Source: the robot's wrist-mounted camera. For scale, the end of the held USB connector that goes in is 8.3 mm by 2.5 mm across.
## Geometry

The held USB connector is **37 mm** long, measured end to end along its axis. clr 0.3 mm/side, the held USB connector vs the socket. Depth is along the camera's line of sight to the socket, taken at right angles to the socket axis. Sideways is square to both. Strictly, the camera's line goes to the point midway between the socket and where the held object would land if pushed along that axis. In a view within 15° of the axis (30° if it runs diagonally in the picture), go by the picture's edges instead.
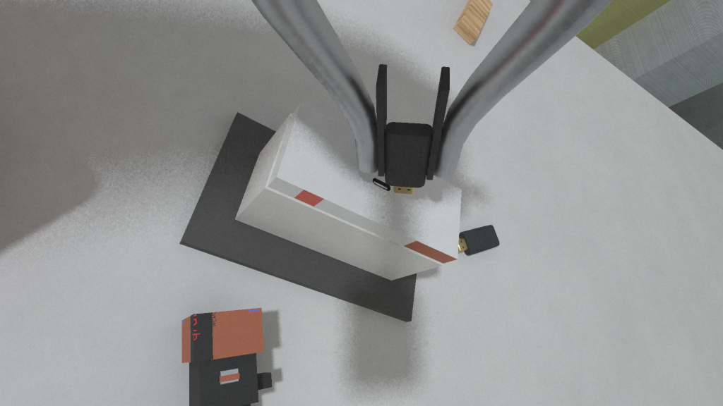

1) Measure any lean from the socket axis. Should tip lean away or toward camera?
toward

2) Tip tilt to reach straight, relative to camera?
25° toward the camera.

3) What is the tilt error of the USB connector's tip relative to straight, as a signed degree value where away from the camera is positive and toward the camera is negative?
+25°

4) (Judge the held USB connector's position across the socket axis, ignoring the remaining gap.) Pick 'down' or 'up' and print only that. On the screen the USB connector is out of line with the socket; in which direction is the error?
down

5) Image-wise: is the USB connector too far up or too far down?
Too far down

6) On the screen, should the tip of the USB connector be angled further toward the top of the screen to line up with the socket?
Yes

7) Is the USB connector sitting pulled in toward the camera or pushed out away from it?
Pushed out away from the camera, 4 mm.
